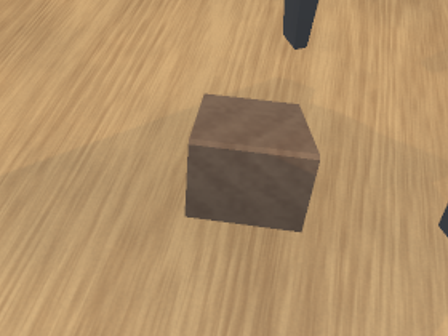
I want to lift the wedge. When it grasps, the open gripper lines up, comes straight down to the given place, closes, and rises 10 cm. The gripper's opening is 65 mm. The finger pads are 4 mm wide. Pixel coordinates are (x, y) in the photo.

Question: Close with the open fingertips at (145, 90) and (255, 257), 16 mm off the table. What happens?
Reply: A finger catches its edge, and pushes it aside.
